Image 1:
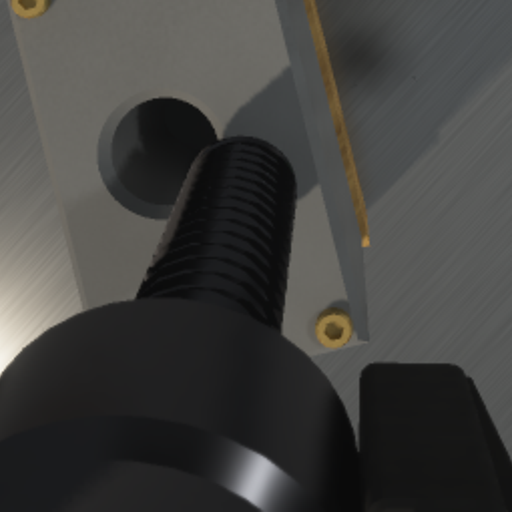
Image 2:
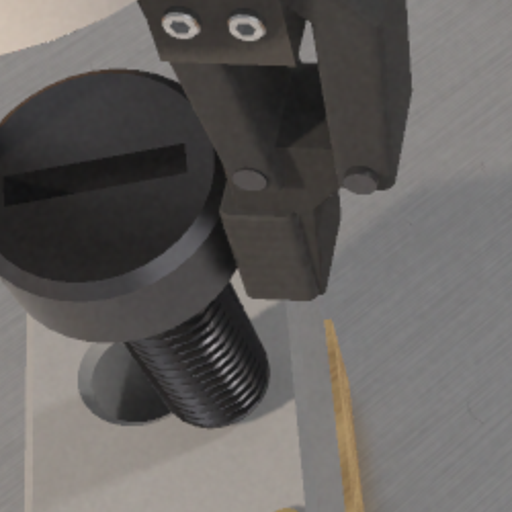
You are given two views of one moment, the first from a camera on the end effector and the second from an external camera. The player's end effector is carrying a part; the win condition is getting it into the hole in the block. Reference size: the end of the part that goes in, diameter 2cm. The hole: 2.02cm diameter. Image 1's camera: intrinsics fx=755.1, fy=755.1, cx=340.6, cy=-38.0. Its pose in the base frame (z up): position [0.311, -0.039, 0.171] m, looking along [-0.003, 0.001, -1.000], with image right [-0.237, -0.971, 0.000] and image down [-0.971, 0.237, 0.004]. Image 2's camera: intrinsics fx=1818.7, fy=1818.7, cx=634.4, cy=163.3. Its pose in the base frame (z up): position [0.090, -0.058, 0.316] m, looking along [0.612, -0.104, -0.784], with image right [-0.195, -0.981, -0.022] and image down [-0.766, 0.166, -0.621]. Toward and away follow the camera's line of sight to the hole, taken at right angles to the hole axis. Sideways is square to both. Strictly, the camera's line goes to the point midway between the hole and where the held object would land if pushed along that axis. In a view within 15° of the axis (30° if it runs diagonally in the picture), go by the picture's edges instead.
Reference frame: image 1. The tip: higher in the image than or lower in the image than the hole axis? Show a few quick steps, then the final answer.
Tip at [243, 185], hole at [162, 154]
Gap along the axis ≈ 4.4 mm
Pushed straight in, it lands at [246, 178]
Its miss has a component of 24.3 px down in the image
Scale that way ≈ 5.43 px/mm
Offset = 24.3 / 5.43 = 4.5 mm
Answer: lower
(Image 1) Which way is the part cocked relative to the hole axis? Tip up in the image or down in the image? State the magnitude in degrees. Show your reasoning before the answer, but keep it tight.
Tip at [243, 185]
50 mm back along its center line: [188, 390]
If it were straight, that would be at [185, 318]
The difference has a component of 74.5 px down in the image
At about 8.87 px/mm, that's 74.5 / 8.87 = 8.4 mm
Its rear end leans asin(8.4 / 50) = 10° that way, so its tip points up in the image
Answer: up, 10°
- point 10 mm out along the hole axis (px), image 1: [148, 169]
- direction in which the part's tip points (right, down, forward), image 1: [0.00, -0.17, 0.99]
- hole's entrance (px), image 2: [144, 368]
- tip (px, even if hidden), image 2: [217, 379]
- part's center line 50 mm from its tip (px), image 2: [145, 258]
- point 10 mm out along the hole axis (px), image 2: [131, 339]
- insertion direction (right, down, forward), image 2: [0.02, 0.62, 0.78]
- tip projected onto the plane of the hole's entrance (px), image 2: [222, 392]
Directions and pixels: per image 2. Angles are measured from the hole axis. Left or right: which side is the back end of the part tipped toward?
Left
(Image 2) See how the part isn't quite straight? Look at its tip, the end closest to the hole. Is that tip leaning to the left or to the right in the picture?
Right
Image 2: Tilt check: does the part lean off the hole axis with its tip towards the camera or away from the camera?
away
